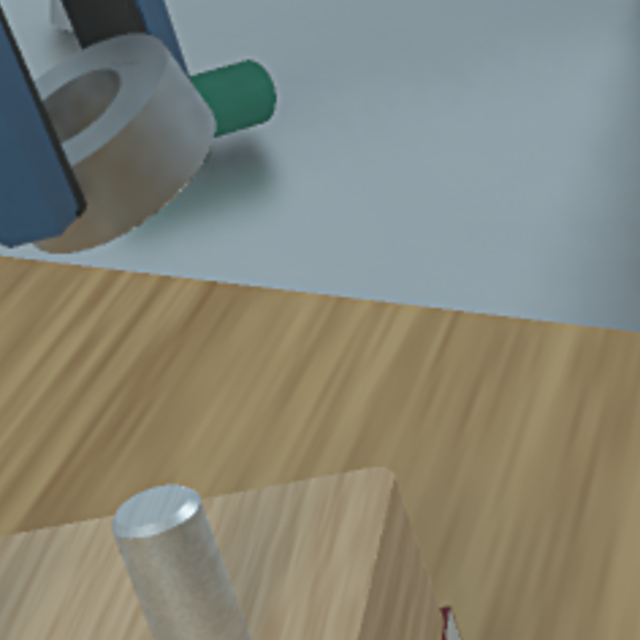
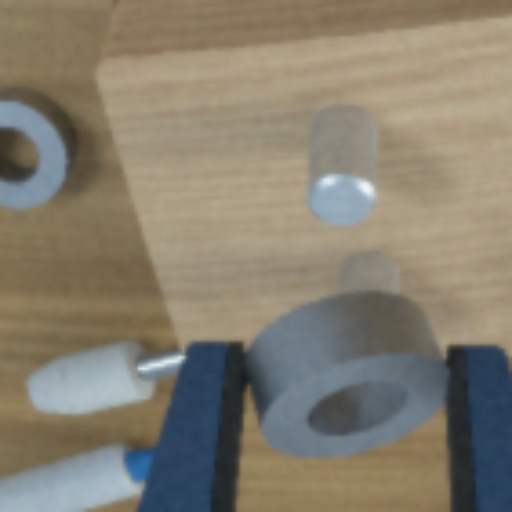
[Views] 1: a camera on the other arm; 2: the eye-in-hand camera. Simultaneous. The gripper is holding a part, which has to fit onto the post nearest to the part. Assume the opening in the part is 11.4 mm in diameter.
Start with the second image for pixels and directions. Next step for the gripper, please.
Tilt the part's back end 16.5 deg left and 8.6 deg towards the camera, pivoting on its leading end. Shift the part 9 mm away from the camera. Then slide it straight on.
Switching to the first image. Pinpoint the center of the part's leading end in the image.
(121, 176)
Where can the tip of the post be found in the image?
(152, 505)
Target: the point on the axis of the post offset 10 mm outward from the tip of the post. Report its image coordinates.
(120, 420)
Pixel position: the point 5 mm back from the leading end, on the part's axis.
(92, 139)
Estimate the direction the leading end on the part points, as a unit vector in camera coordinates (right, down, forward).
[0.55, 0.73, 0.40]
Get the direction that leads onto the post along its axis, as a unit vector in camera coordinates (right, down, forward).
[0.33, 0.91, 0.24]
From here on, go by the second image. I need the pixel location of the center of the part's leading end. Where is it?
(335, 345)
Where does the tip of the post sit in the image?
(341, 204)
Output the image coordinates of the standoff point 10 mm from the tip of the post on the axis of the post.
(340, 252)
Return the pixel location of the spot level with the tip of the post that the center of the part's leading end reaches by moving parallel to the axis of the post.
(340, 153)
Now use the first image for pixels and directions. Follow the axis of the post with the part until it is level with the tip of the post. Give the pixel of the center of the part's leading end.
(236, 495)
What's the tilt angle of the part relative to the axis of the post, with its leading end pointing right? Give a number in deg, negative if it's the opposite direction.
15.4
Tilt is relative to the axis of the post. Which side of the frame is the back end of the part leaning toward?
Left
